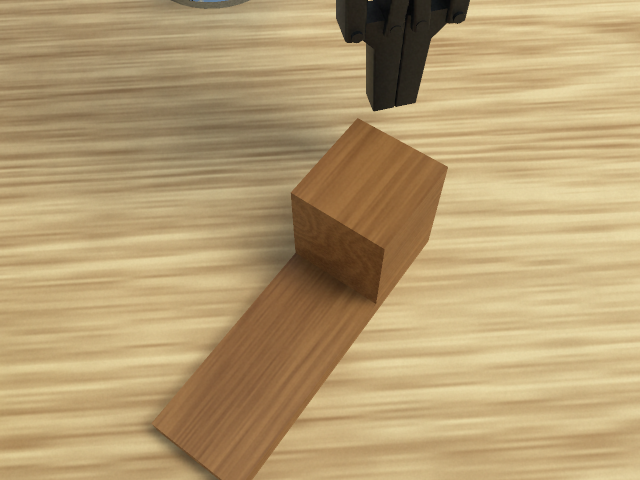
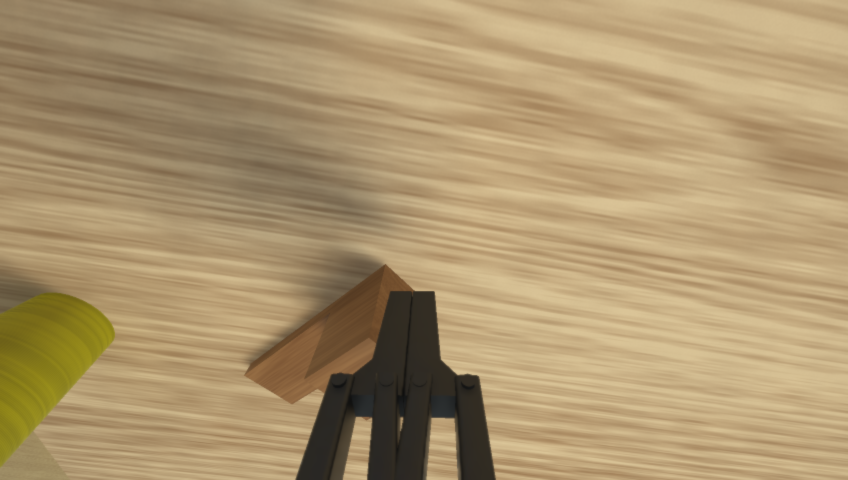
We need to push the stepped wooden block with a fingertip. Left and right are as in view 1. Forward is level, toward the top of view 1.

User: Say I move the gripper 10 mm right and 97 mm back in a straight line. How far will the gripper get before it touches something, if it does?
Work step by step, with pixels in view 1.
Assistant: Path of the gripper's tip: (390, 97) to (431, 294)
Height above the table: 51 mm to 51 mm
After 18 mm, a finger hits the stepped wooden block at (379, 130).
Answer: About 18 mm
